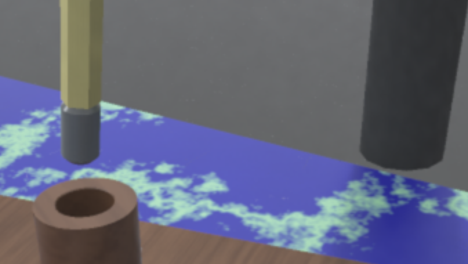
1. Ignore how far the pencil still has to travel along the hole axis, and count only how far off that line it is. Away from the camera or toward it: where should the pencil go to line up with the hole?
Away from it

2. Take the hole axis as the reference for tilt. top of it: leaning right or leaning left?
right

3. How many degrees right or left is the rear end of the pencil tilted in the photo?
6° right.

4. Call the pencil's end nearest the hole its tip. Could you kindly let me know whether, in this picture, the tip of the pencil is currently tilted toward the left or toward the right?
The tip is tilted toward the left.

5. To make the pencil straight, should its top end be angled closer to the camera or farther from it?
It should be angled farther from the camera.
